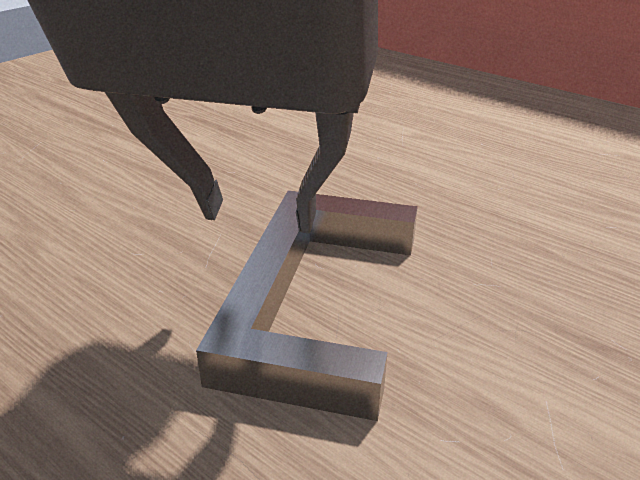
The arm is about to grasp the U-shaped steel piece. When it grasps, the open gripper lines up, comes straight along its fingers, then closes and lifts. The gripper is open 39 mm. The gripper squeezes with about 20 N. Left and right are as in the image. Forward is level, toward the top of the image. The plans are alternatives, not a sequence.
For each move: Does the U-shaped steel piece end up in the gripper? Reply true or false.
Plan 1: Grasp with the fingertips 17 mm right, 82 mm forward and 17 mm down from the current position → false
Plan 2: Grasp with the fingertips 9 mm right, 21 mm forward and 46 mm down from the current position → true
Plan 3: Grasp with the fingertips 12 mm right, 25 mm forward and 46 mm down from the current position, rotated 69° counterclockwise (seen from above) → false
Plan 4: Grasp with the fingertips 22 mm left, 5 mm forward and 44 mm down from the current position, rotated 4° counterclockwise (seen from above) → false
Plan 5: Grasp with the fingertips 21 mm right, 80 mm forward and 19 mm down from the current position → false
